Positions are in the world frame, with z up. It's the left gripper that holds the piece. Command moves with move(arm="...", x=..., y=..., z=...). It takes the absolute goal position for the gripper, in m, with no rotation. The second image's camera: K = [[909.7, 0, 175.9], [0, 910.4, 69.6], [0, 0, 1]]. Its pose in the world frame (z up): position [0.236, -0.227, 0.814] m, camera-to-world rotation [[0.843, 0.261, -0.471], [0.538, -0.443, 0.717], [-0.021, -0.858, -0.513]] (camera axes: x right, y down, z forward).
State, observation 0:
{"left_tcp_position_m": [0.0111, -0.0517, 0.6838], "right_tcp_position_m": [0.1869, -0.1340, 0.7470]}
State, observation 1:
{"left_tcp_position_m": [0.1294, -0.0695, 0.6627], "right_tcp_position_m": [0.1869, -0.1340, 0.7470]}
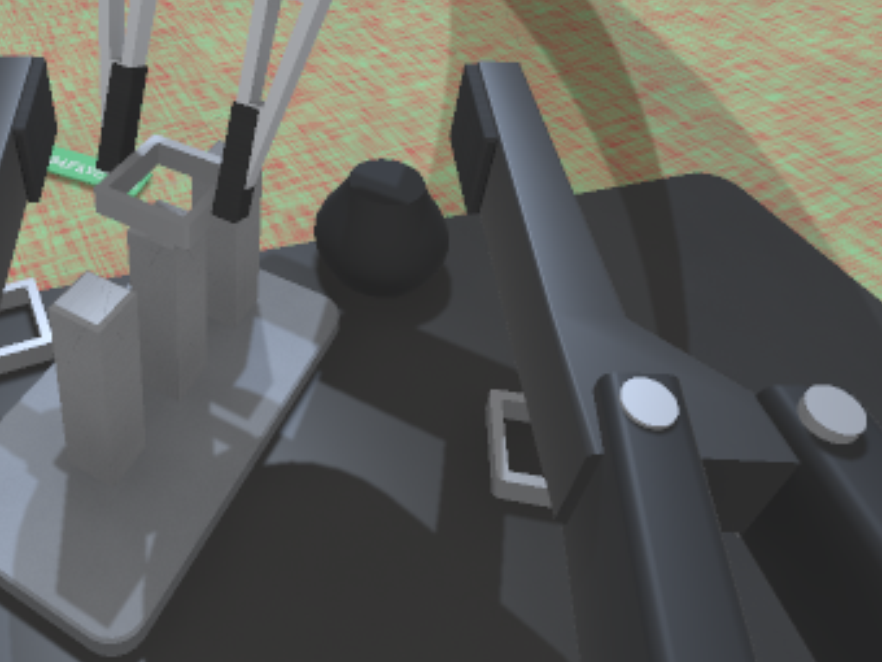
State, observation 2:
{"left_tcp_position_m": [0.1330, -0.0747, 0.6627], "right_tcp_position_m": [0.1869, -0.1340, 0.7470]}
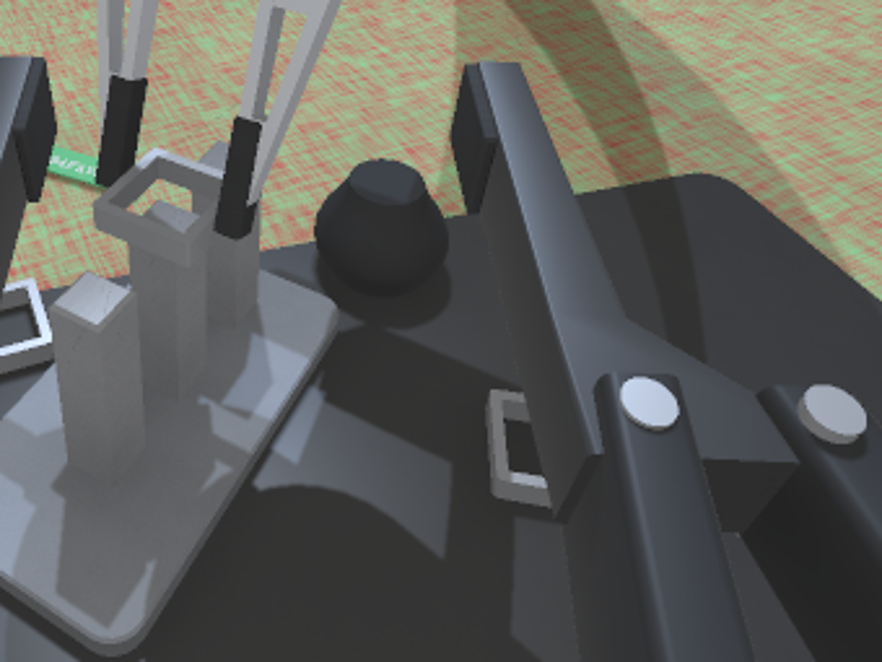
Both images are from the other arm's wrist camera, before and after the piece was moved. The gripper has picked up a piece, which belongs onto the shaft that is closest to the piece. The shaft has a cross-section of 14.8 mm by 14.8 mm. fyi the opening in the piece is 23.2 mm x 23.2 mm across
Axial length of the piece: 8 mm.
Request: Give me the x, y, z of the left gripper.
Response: [0.1330, -0.0747, 0.6627]
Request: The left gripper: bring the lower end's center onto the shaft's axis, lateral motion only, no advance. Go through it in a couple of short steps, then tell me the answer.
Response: Now at [0.1330, -0.0747, 0.6627]
Move by [-0.0001, -0.0021, 0.0000]
x: 0.1330 - 0.0001 = 0.1329
y: -0.0747 - 0.0021 = -0.0768
z: 0.6627 + 0.0000 = 0.6627
Answer: move(arm="left", x=0.1329, y=-0.0768, z=0.6627)
